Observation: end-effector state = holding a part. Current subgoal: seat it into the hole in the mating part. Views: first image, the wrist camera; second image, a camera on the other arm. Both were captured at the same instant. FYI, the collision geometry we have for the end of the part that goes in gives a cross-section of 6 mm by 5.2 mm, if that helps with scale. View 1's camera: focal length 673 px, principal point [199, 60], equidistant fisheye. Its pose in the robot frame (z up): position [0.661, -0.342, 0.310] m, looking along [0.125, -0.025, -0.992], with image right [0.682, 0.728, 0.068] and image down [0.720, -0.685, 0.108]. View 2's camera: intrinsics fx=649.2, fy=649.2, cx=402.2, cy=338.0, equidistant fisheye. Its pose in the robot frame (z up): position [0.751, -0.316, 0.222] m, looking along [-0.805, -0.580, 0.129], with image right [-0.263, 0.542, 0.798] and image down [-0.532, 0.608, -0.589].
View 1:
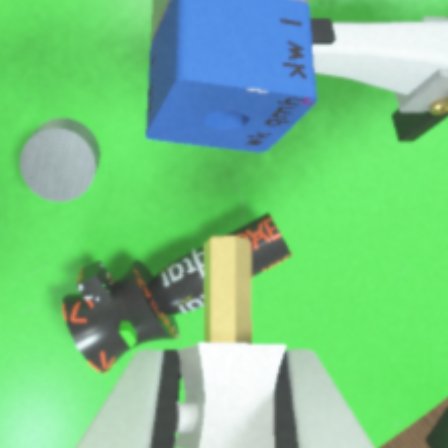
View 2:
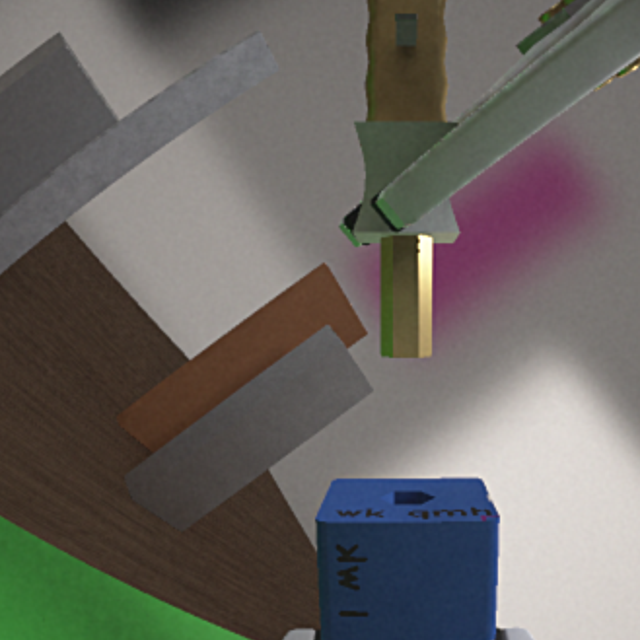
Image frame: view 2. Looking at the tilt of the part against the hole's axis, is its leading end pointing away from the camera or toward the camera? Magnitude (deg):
0.0°
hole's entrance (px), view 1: [226, 120]
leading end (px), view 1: [227, 241]
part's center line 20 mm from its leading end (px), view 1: [227, 400]
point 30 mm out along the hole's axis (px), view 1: [227, 346]
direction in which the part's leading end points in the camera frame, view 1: [0.01, -0.87, 0.50]
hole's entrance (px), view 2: [407, 497]
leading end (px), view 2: [406, 356]
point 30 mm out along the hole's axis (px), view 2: [405, 241]
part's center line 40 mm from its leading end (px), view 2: [406, 28]
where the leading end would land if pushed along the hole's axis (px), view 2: [407, 497]
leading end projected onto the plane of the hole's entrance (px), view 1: [226, 120]
